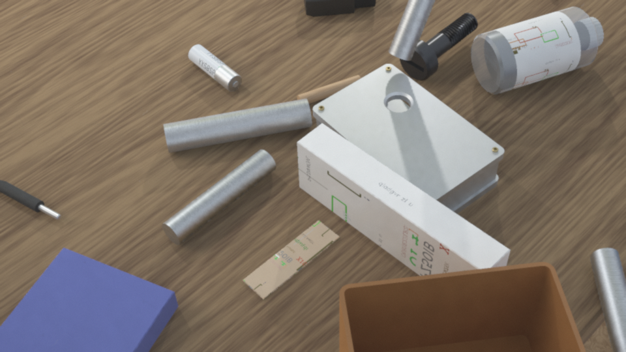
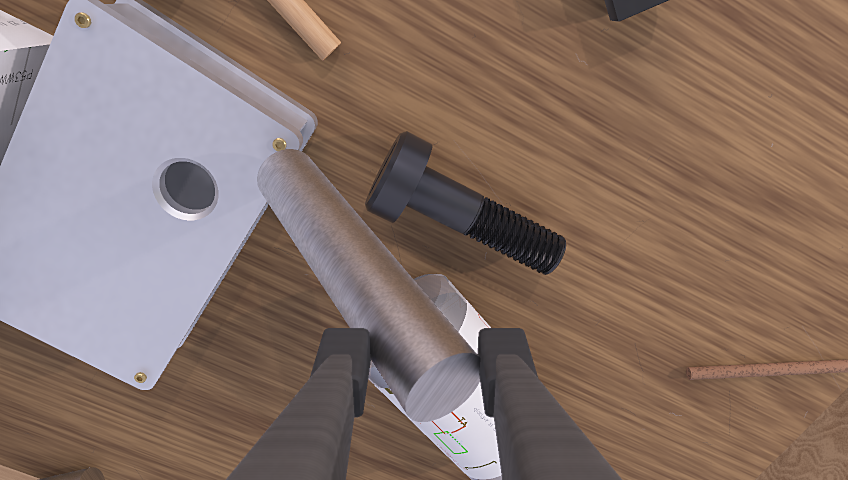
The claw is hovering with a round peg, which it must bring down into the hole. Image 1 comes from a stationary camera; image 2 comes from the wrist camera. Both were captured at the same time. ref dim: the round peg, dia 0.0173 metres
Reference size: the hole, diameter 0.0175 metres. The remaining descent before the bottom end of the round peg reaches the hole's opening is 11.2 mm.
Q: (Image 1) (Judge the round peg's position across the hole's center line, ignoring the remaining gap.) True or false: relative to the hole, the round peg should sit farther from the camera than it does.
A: False
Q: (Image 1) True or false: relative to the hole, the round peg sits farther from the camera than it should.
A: True
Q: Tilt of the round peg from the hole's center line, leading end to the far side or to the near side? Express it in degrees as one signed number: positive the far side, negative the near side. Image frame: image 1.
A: -29
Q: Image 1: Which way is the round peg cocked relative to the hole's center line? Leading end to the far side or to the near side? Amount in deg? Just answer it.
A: near side, 29°
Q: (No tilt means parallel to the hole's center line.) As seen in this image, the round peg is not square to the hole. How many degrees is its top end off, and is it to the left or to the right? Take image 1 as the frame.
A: 18 degrees, to the right
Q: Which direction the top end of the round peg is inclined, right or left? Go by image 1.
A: It is inclined to the right.
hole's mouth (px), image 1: [398, 102]
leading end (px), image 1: [399, 55]
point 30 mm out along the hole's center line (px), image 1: [400, 69]
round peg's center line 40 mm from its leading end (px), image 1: [421, 2]
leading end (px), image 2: [286, 176]
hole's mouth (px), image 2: [185, 189]
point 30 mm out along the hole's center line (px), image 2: [142, 225]
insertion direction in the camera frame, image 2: [0.00, -0.39, 0.92]
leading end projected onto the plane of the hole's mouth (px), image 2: [294, 165]
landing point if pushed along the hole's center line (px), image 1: [398, 67]
